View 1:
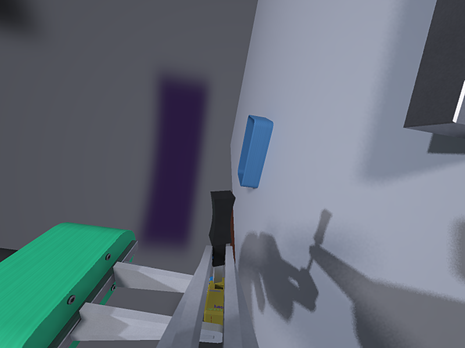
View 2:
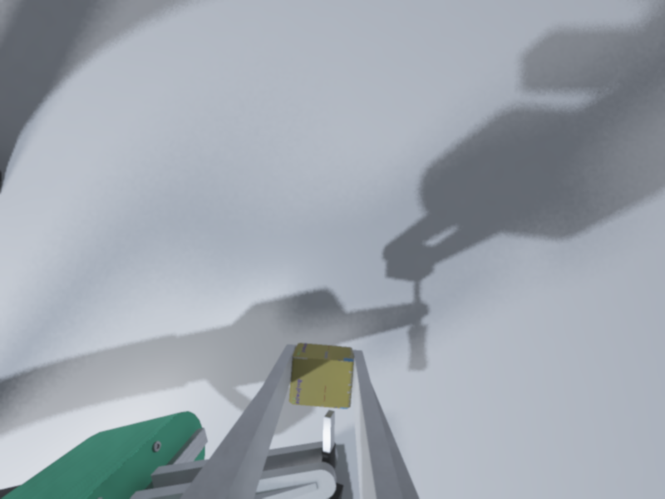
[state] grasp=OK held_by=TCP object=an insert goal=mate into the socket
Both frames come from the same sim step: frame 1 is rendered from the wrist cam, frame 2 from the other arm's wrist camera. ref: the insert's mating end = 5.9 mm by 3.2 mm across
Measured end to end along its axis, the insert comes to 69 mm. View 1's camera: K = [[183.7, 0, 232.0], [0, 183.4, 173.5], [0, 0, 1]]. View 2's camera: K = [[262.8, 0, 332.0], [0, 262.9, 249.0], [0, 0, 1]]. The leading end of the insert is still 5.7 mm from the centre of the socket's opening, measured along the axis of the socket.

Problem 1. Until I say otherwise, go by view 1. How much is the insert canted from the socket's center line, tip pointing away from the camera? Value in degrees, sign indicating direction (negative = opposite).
-3.1

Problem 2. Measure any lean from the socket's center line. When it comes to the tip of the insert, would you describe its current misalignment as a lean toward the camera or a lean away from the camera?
Toward

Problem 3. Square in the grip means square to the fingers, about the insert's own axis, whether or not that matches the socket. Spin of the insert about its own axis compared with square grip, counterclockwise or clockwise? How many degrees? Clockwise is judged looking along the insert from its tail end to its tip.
Can't tell exactly from this view: somewhere between 3.0° clockwise and 27.0° counterclockwise. I'd look again from closer, or from another side.

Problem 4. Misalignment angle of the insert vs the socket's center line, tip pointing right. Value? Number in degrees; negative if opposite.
-0.9

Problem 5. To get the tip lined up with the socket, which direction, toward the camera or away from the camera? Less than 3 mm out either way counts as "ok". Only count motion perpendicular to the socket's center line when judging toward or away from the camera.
ok

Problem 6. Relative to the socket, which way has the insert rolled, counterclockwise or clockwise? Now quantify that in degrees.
Can't tell exactly from this view: somewhere between 2.0° counterclockwise and 32.0° counterclockwise. A closer look or another angle would help.

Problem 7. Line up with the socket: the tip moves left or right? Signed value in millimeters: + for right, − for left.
1.5

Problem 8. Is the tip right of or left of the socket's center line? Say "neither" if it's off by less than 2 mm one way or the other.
neither

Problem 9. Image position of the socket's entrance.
(219, 286)

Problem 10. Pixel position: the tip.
(217, 280)

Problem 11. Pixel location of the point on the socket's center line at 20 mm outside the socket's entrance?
(219, 266)

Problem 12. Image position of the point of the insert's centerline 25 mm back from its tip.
(219, 253)

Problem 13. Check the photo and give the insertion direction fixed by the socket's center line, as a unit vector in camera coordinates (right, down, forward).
[-0.06, 0.93, 0.37]

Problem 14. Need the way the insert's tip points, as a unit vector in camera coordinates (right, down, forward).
[-0.07, 0.95, 0.32]

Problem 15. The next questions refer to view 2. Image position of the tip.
(329, 413)

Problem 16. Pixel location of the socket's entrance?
(330, 399)

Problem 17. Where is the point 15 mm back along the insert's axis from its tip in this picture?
(328, 446)

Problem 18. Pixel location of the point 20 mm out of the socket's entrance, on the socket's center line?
(327, 442)

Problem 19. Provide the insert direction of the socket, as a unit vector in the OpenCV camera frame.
[0.08, -1.00, 0.01]

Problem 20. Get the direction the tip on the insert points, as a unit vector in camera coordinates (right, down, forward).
[0.02, -1.00, 0.00]

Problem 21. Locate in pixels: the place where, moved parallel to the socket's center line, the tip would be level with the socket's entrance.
(330, 401)

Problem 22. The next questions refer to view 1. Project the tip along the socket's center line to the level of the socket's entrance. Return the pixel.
(217, 286)
